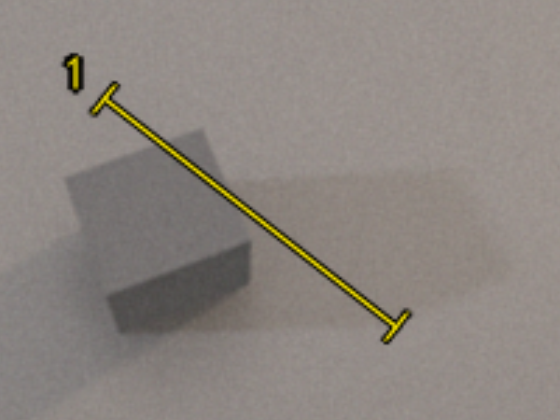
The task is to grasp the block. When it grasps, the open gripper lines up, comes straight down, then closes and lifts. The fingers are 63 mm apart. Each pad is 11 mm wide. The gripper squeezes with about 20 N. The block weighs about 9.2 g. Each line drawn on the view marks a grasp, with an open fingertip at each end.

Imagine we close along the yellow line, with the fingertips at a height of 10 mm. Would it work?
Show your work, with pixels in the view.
Open fingertips: (104, 98) and (396, 326)
Way in: clear.
The fingers overlap it by 12 mm from their tips.
They meet a corner or a slope.
That's too steep for friction to hold.
Answer: No.
